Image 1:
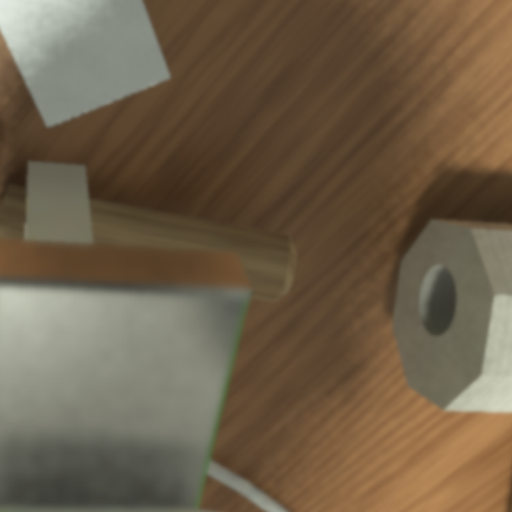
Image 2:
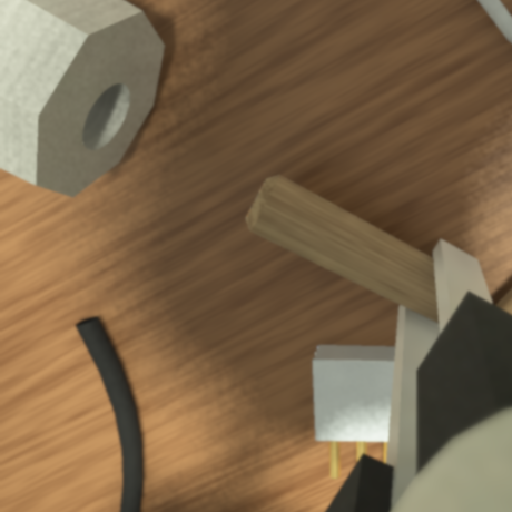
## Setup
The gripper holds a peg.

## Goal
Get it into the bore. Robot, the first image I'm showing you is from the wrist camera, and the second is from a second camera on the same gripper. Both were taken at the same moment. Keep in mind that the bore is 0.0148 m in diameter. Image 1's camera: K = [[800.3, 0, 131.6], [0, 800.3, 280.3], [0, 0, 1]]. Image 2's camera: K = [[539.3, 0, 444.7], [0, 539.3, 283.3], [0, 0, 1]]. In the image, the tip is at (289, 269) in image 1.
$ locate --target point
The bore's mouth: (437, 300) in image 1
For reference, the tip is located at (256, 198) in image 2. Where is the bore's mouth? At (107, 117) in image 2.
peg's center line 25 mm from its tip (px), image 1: (170, 248)
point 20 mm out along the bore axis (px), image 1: (345, 296)
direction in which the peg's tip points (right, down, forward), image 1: [0.98, 0.18, 0.02]
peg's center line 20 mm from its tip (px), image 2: (336, 240)
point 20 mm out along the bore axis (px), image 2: (203, 169)
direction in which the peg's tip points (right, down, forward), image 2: [-0.82, -0.43, -0.39]
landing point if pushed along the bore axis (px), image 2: (118, 124)
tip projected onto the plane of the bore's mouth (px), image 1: (429, 277)

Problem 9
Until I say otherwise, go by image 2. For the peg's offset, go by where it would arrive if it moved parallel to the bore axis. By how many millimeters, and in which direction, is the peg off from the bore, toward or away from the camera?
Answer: 6.0 mm away from the camera

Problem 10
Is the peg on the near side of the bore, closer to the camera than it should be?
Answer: No

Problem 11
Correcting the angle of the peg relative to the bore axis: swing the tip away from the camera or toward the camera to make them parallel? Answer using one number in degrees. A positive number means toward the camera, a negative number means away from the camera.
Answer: -10

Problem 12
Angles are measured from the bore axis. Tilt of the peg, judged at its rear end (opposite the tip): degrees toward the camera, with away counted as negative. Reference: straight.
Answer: -10°

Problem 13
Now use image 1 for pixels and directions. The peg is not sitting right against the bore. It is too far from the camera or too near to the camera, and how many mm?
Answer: Too far from the camera, by 3.7 mm.
